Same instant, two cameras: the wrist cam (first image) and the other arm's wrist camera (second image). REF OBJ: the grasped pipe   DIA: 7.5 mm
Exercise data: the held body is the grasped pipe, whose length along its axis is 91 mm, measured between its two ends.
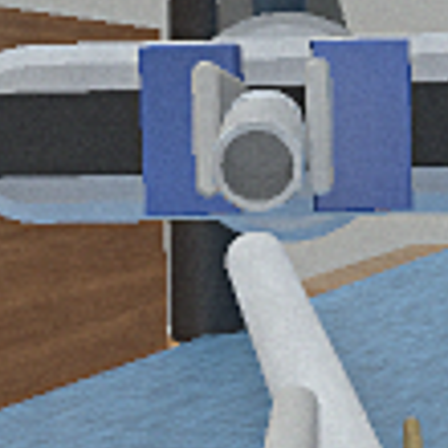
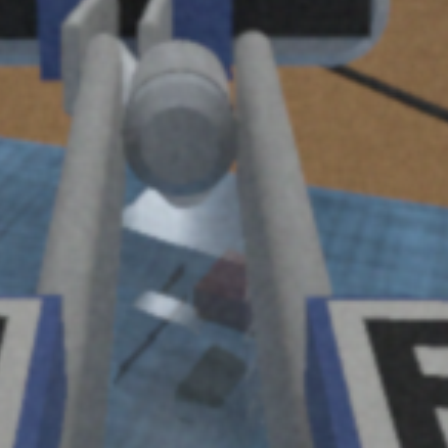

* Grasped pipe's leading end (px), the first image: (255, 260)
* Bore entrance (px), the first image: (257, 166)
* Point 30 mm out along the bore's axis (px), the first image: (244, 231)
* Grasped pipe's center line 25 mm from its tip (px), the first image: (285, 331)
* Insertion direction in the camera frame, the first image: [0.03, -0.30, 0.95]
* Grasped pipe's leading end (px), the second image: (185, 179)
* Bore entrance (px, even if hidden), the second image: (178, 87)
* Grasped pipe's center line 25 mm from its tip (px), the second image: (155, 129)
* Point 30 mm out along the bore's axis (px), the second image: (178, 40)
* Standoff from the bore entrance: 0.8 mm
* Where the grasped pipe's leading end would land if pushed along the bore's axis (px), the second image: (185, 181)
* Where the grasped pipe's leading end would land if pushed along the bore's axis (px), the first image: (256, 258)

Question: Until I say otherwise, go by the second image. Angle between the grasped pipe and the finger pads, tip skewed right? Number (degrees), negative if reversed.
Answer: 13

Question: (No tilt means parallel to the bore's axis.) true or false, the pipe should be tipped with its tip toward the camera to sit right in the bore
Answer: false

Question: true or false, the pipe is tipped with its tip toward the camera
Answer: true

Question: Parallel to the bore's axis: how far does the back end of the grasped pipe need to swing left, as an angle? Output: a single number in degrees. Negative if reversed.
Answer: -10

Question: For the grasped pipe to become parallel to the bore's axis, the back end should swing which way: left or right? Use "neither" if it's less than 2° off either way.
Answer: Right

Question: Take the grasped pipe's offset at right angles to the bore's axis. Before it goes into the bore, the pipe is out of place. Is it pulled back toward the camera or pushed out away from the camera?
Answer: Pushed out

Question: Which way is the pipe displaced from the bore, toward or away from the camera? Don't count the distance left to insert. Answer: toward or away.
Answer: away

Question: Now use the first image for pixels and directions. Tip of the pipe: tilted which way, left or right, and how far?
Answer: 10° to the left

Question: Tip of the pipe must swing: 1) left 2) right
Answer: 2
